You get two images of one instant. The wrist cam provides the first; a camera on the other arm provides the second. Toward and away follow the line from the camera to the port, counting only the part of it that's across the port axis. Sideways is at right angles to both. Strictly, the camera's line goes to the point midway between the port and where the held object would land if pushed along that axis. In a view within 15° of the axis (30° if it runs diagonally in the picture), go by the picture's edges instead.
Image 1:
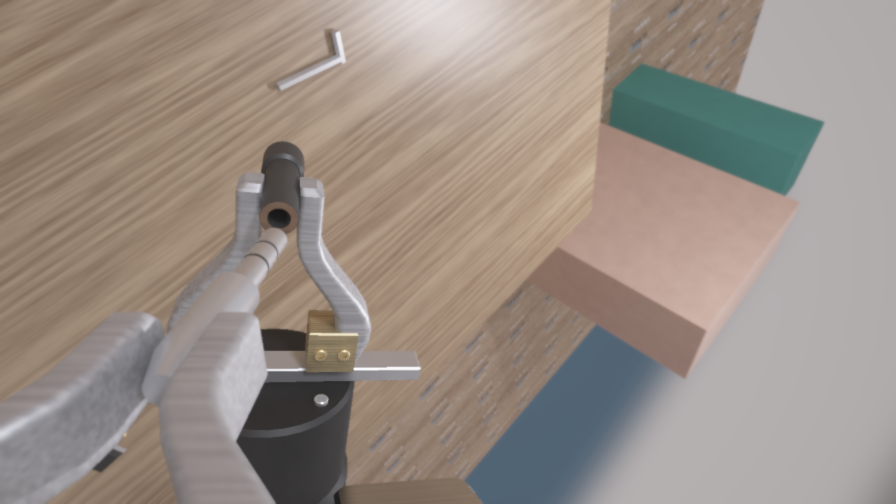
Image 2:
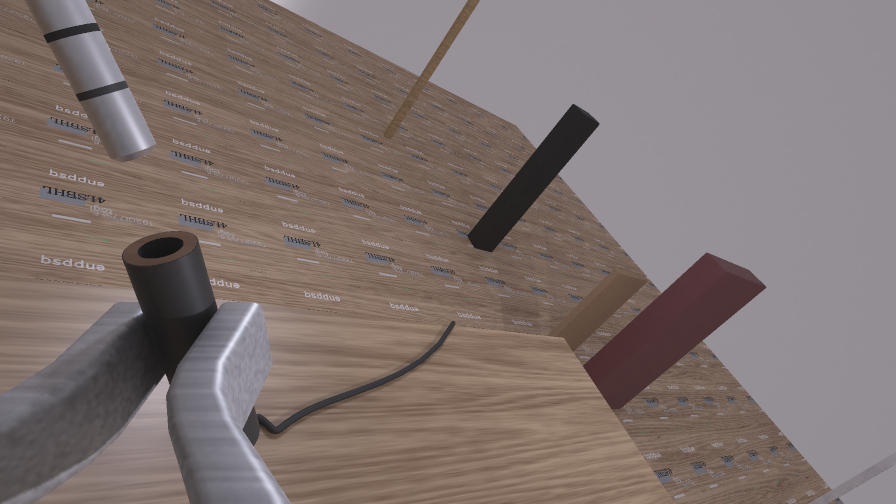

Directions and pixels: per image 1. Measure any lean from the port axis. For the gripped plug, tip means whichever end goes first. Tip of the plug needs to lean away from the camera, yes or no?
No

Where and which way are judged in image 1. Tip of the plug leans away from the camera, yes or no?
Yes

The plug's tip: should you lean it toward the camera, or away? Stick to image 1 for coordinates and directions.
toward

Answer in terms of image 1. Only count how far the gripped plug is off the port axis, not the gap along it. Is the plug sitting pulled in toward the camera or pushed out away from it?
Pulled in toward the camera, 1.9 mm.

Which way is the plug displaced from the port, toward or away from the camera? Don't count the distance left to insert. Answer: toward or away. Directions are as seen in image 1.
toward

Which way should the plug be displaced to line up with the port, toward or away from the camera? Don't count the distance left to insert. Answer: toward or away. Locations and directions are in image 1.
away

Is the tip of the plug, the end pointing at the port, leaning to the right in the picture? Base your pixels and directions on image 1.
Yes

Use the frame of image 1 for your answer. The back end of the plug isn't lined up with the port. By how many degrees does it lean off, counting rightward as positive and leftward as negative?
-14°

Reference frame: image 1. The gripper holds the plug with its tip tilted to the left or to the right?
The tip is tilted to the right.
